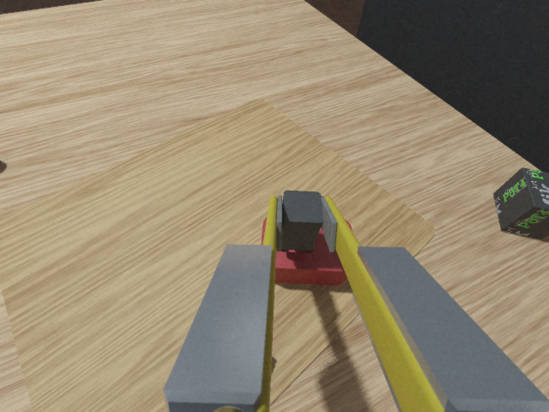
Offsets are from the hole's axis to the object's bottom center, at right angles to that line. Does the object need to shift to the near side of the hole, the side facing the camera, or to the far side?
far
